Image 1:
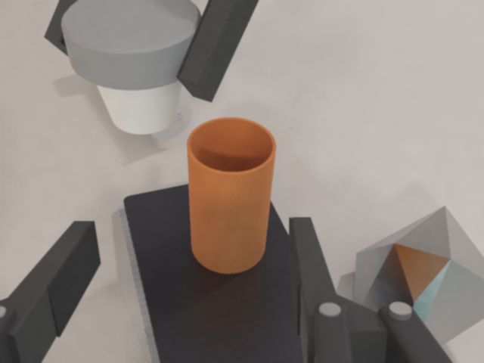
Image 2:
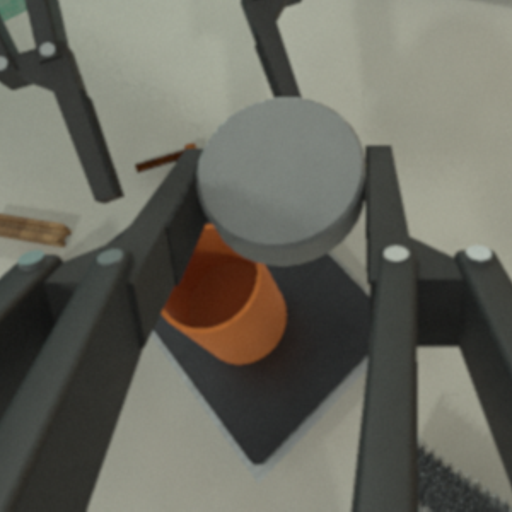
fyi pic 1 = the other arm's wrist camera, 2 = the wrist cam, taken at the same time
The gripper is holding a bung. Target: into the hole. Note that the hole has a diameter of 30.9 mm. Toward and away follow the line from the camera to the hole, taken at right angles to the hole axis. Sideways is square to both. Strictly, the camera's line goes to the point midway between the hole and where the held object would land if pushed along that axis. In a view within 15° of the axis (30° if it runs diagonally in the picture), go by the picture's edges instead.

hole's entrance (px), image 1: [231, 144]
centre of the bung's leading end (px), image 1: [144, 113]
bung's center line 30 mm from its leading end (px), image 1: [135, 37]
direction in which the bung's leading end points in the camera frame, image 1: [-0.03, 0.71, 0.71]
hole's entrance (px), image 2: [207, 276]
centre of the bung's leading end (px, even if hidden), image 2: [297, 222]
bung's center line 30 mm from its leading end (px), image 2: [284, 179]
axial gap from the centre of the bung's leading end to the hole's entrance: 12.0 mm
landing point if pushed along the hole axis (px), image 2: [302, 236]
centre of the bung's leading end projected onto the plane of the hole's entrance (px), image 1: [147, 139]
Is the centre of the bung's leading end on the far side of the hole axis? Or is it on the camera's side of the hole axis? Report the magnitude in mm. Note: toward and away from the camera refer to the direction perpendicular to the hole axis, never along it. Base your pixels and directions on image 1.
far side, 4.1 mm
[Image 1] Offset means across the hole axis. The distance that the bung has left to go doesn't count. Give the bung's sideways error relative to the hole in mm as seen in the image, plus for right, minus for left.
-31.0 mm
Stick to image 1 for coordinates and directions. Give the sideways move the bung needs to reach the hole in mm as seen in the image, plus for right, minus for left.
+31.0 mm
